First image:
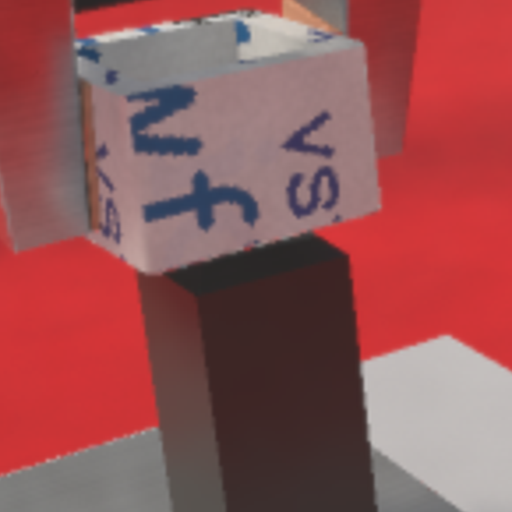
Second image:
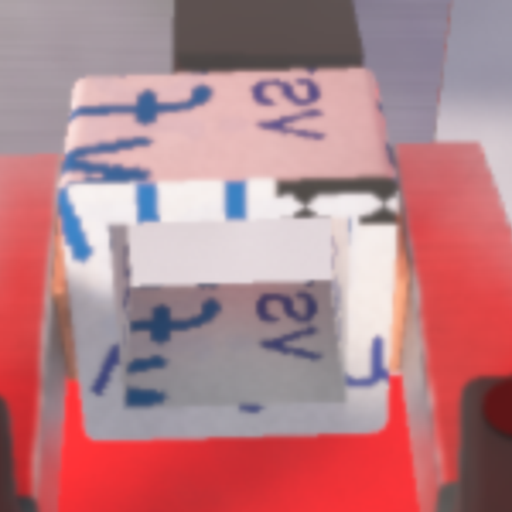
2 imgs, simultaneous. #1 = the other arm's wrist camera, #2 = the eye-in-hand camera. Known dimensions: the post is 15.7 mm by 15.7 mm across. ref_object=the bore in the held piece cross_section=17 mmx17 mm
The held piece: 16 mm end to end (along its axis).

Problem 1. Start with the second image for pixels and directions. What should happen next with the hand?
Twist the held piece 3° clockwise, as seen from its back end. Shift the held piece 0.33 cm right and 0.23 cm towards the camera. Then push it straight on.
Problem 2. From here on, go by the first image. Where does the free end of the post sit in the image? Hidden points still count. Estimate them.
[237, 234]
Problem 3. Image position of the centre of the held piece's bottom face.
[213, 213]
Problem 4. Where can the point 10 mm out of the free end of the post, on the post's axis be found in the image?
[224, 136]
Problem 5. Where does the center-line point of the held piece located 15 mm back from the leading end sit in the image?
[192, 59]
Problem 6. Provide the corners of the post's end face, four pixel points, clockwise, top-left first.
[157, 234], [267, 206], [319, 235], [204, 265]
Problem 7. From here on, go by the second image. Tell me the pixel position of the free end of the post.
[265, 150]
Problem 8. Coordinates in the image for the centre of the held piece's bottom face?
[228, 199]
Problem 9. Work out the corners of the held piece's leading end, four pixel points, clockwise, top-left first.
[73, 75], [376, 66], [366, 309], [97, 317]
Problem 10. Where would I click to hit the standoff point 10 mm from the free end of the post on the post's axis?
[270, 215]
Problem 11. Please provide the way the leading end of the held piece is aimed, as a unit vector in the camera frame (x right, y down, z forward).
[-0.02, -0.60, 0.80]
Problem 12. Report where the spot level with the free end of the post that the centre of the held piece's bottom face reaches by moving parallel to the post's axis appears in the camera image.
[228, 175]
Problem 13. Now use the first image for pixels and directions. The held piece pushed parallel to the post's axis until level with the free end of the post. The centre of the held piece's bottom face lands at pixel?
[218, 249]
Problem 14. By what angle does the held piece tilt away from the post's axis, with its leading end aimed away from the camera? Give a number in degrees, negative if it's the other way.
0
